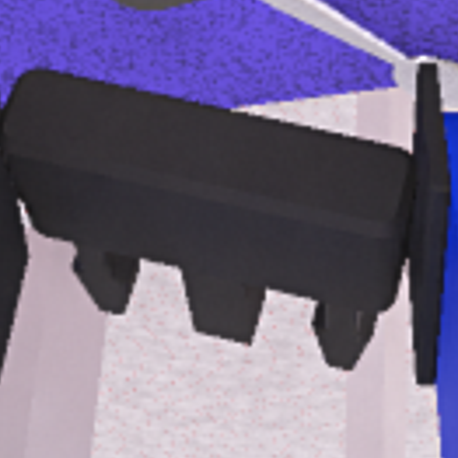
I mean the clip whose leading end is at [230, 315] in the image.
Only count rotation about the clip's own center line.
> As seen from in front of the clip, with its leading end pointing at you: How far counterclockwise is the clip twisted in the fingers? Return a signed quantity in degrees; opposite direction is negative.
14
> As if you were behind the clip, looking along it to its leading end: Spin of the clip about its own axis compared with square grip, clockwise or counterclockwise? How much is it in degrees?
Clockwise, 14°
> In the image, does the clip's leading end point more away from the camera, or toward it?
Away
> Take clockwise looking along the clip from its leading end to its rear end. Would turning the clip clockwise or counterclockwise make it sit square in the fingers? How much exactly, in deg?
Clockwise, 14°
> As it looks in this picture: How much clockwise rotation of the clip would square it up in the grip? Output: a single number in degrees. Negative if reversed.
-14
